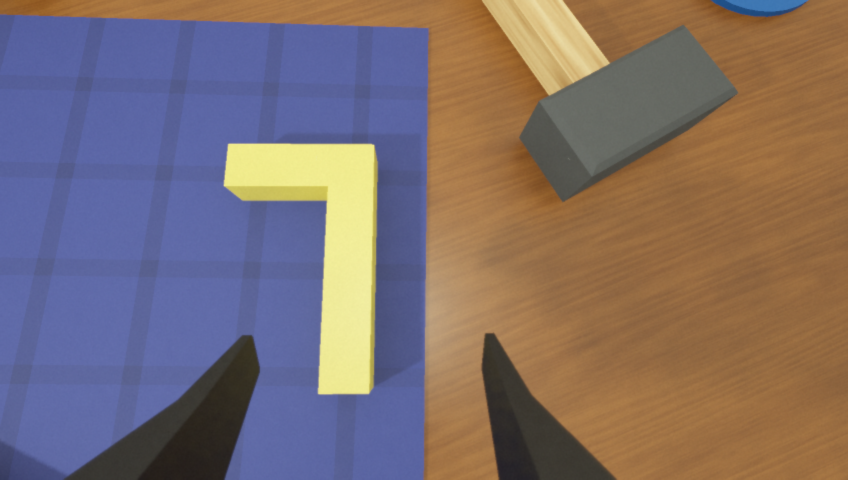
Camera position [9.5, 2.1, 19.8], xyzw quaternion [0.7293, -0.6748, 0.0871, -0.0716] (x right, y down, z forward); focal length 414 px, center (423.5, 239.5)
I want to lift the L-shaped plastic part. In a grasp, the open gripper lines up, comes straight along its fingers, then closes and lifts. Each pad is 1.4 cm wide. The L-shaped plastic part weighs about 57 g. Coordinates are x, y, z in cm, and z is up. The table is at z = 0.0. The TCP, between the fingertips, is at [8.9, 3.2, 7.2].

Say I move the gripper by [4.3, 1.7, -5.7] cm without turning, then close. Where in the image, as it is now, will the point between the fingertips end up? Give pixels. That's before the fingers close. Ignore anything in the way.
[355, 244]

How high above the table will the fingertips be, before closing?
1.5 cm

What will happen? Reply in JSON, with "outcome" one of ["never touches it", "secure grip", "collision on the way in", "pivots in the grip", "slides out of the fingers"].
{"outcome": "secure grip"}

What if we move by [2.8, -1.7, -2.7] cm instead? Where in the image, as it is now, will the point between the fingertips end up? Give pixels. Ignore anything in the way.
[431, 272]

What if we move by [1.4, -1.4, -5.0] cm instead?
[419, 315]

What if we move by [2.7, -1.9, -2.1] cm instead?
[438, 275]

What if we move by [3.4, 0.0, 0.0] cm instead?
[381, 239]

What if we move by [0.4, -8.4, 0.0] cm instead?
[653, 360]

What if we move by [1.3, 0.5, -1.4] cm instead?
[362, 307]
